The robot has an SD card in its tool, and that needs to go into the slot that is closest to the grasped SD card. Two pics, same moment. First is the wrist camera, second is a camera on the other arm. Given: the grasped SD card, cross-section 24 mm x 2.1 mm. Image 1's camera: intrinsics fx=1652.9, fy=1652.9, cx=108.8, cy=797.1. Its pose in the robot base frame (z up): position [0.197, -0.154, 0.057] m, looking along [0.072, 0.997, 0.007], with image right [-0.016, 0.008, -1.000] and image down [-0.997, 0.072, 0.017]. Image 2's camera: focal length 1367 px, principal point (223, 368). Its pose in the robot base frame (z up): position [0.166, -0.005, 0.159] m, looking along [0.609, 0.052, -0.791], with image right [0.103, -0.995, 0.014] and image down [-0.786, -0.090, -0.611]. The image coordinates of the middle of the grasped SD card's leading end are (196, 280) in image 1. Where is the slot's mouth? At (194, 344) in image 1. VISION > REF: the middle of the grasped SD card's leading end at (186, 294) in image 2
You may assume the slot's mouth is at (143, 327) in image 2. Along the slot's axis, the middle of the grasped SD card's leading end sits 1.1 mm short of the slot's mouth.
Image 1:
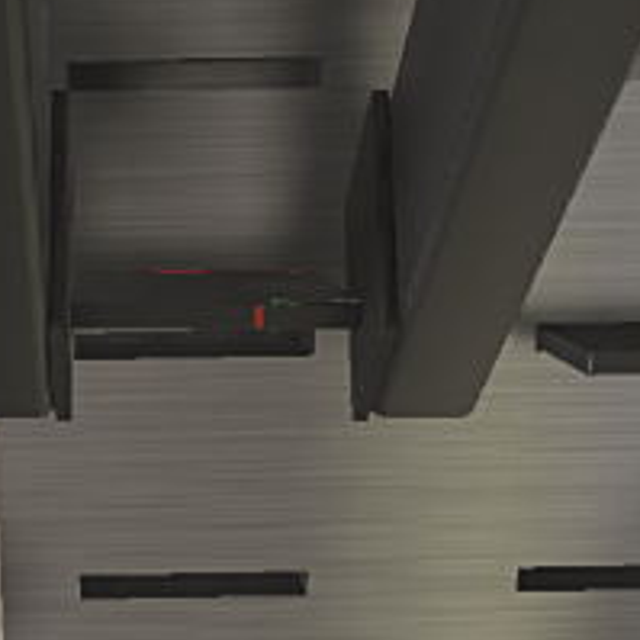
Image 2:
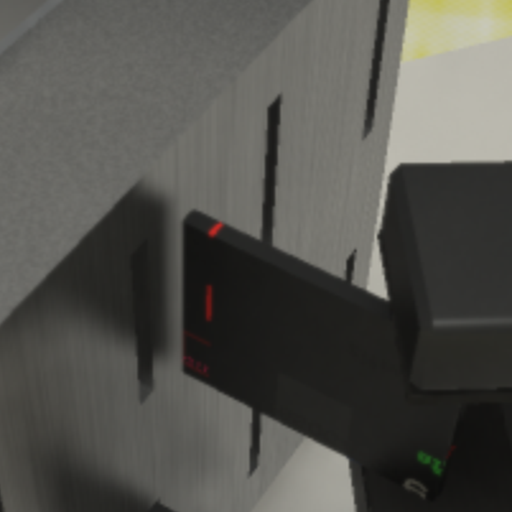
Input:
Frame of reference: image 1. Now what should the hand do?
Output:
Shift the SD card 6.4 mm toward the bottom of the picture. Then guide it straight in.
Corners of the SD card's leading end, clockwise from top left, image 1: (77, 269), (317, 269), (316, 291), (77, 291)
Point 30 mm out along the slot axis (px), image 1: (210, 389)
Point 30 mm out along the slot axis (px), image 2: (398, 458)
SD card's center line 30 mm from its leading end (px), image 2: (438, 420)
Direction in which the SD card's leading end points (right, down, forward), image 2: [-0.84, -0.43, 0.32]
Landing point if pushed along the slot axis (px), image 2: (177, 290)
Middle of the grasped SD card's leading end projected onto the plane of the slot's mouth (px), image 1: (196, 279)
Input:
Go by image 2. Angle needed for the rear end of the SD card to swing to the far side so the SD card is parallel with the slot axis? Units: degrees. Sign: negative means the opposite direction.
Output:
0.0
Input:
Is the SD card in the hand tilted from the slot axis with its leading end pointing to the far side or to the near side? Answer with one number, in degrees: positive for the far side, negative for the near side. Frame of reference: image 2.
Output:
0.0
